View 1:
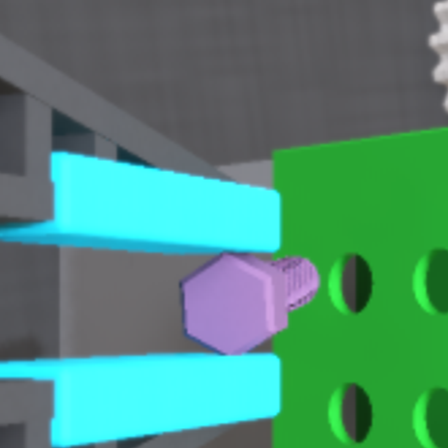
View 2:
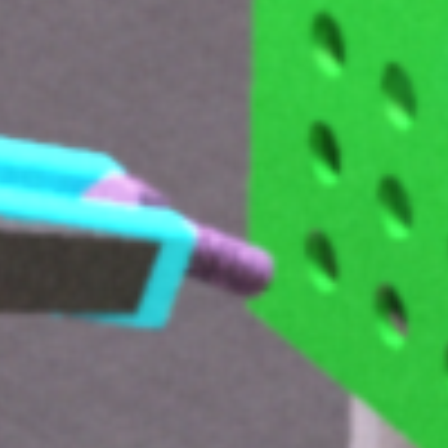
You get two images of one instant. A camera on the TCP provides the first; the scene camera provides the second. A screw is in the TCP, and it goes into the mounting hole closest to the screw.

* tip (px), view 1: (295, 280)
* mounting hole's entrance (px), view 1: (350, 283)
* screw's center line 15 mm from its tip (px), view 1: (259, 294)
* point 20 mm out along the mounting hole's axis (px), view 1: (220, 280)
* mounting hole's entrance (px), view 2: (321, 259)
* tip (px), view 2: (255, 275)
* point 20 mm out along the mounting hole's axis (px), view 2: (174, 297)
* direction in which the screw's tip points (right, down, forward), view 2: [0.59, 0.30, 0.75]
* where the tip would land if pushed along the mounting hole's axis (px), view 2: (320, 259)
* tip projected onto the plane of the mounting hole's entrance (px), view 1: (350, 282)

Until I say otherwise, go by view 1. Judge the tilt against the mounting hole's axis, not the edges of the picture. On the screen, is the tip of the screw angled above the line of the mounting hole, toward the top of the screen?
Yes

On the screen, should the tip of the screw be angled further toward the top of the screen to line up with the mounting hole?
No

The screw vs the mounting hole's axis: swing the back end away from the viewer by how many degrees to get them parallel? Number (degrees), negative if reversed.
33.9

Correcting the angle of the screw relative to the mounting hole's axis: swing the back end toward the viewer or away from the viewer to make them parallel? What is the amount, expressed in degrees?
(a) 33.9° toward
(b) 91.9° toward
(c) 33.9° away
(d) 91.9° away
c
